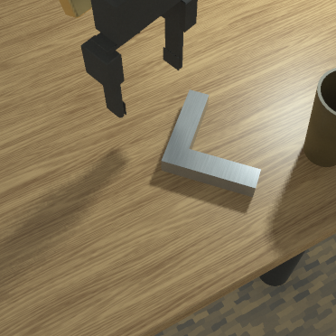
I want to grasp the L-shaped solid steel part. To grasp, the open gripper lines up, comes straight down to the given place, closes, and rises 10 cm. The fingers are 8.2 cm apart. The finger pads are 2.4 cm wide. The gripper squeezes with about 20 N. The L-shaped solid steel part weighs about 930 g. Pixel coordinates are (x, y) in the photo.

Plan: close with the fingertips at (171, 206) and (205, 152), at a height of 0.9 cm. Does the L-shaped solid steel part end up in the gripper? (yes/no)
yes
